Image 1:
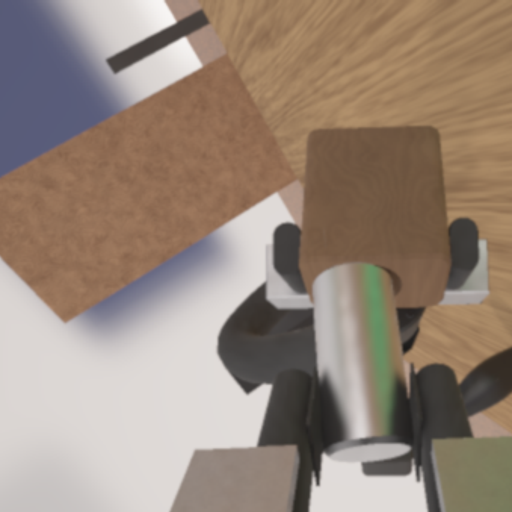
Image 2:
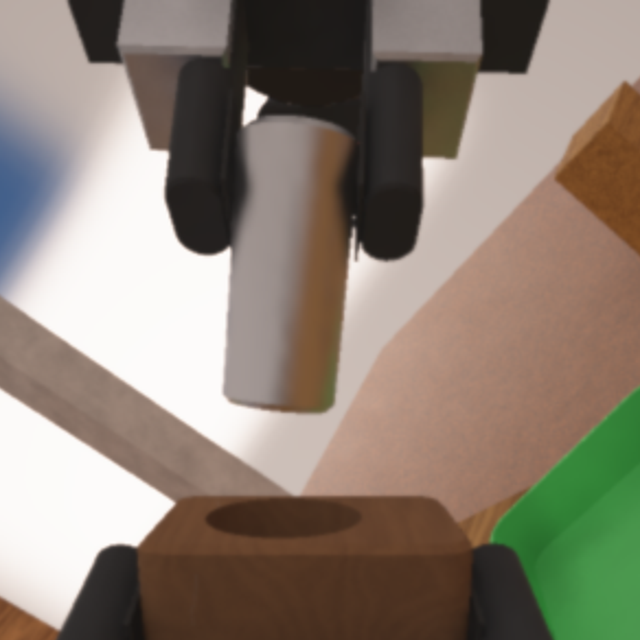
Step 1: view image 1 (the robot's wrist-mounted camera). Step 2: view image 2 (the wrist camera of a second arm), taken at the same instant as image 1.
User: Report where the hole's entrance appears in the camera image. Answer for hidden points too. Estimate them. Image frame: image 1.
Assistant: (365, 285)
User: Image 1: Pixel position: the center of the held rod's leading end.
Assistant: (352, 282)
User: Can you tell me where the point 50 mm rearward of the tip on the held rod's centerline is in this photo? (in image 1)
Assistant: (368, 433)
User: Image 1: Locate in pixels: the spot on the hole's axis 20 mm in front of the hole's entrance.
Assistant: (365, 330)
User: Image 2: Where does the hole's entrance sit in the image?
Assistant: (283, 515)
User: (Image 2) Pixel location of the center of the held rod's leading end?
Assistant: (277, 406)
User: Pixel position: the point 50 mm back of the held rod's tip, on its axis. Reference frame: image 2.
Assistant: (297, 164)
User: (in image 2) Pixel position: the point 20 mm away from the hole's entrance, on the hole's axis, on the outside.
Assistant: (282, 410)
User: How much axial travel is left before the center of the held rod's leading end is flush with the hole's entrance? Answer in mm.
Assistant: 17.8 mm
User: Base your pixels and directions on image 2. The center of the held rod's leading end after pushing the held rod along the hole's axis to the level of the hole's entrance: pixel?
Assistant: (279, 483)
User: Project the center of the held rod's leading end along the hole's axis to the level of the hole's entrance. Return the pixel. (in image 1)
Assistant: (352, 237)
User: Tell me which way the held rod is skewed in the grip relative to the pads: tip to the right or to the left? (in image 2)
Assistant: left
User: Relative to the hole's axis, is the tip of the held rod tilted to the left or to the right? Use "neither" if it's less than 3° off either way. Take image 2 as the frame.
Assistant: left
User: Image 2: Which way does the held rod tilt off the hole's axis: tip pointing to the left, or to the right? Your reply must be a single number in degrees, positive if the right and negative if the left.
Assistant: -6
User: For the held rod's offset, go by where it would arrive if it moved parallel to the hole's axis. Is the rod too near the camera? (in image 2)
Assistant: No
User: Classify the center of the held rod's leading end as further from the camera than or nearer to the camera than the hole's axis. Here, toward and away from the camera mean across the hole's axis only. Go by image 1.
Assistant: nearer
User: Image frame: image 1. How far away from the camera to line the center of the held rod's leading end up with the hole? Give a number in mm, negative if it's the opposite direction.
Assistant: 30.0
